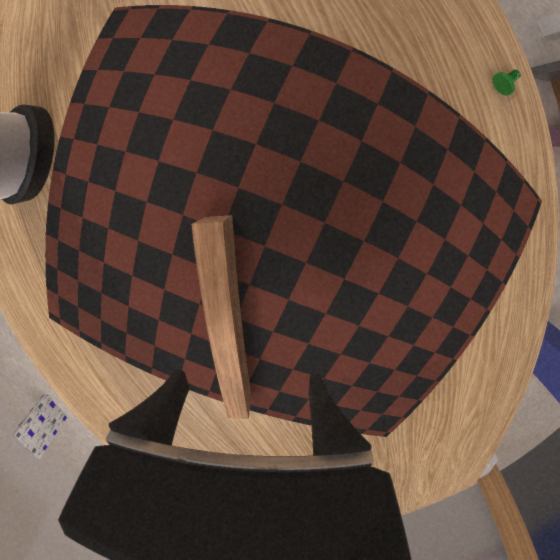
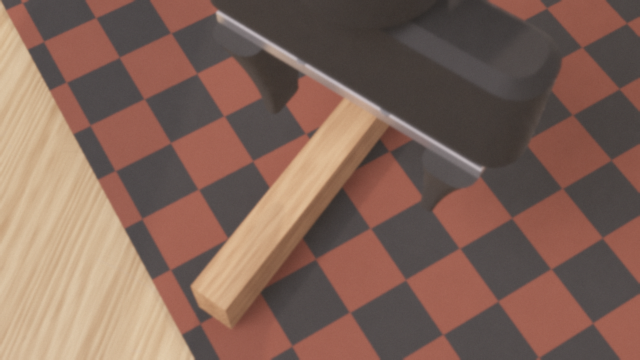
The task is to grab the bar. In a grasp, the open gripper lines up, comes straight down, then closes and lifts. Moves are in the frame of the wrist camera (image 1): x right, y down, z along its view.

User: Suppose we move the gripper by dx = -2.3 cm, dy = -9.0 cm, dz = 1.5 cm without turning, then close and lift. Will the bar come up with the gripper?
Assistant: Yes
